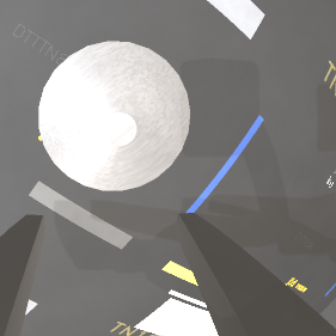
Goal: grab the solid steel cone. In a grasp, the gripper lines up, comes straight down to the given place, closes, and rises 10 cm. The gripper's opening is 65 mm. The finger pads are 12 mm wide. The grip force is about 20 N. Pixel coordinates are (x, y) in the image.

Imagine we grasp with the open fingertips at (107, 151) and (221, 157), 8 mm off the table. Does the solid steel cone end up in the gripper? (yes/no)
no
